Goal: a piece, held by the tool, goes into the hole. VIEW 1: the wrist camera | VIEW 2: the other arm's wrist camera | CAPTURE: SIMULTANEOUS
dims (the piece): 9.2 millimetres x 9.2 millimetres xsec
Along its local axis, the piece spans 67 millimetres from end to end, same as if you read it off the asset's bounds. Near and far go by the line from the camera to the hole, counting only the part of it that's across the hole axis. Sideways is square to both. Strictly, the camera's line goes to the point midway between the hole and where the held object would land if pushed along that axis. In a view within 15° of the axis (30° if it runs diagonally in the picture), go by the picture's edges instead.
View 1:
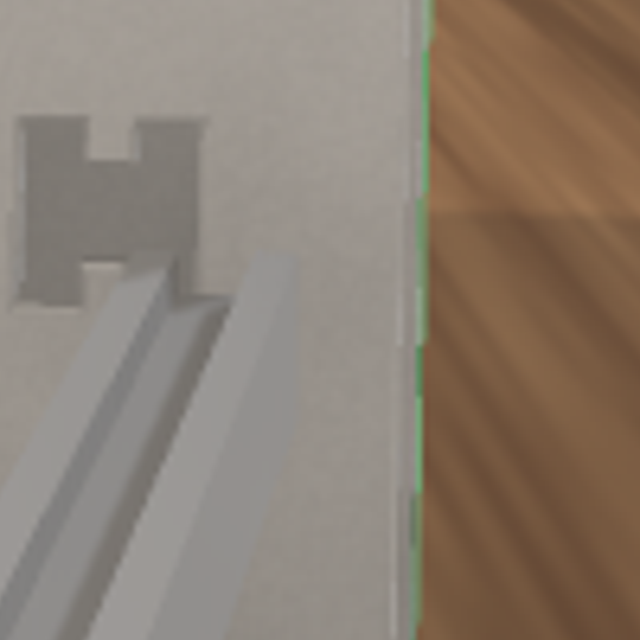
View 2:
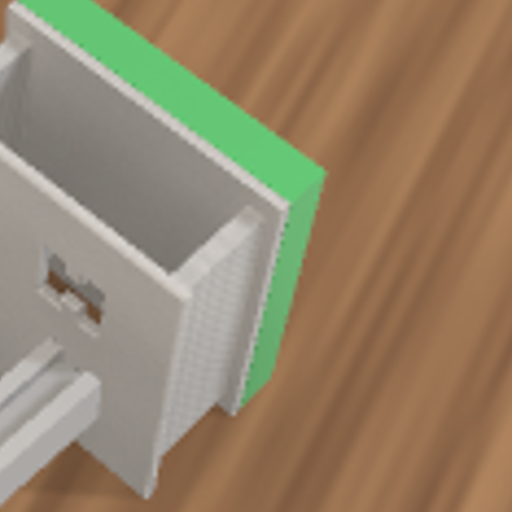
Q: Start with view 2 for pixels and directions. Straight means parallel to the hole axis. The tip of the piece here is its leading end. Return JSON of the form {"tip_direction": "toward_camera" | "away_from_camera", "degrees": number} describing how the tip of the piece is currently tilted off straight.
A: {"tip_direction": "toward_camera", "degrees": 4.1}
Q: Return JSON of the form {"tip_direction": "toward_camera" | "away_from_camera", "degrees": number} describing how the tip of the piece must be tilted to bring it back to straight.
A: {"tip_direction": "away_from_camera", "degrees": 4.1}
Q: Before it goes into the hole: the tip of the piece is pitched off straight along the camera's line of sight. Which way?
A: Toward the lens
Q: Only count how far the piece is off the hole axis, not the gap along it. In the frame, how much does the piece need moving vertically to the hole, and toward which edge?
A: 8.5 mm, toward the top edge
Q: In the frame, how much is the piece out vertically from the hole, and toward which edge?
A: 8.5 mm, toward the bottom edge
